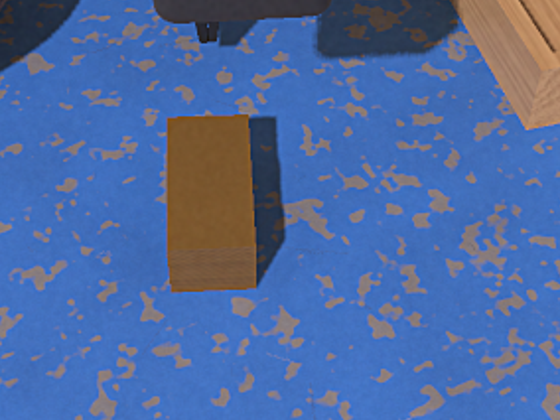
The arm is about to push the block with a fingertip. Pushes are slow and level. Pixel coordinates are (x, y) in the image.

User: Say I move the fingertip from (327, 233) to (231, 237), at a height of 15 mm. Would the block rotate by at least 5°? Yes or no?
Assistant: Yes
